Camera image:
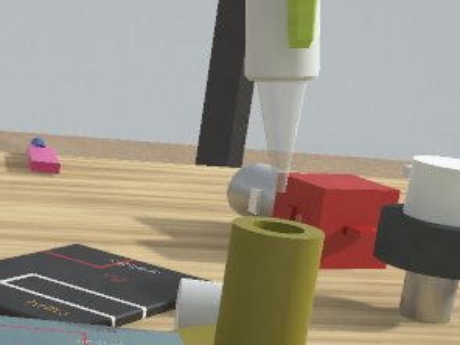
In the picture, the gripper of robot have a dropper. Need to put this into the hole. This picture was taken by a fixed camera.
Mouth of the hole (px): [278, 227]
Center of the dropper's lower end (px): [279, 192]
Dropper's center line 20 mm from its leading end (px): [281, 102]
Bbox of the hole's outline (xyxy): [252, 221, 304, 233]
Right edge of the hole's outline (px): [304, 231]
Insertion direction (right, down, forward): [-0.12, 0.96, 0.27]
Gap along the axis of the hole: 7.4 mm
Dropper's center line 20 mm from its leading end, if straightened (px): [294, 103]
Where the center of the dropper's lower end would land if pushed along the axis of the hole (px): [274, 224]
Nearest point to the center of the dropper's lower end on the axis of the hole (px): [283, 194]
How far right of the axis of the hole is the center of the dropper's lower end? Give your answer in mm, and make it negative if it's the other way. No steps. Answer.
-0.9
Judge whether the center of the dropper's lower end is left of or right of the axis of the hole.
Left
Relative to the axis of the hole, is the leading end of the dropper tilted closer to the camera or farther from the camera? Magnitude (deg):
2° closer
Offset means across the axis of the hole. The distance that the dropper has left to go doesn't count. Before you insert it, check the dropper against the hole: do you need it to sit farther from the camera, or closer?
Closer
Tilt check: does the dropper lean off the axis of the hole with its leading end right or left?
Right
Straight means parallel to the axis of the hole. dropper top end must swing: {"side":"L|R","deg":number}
{"side":"R","deg":8}
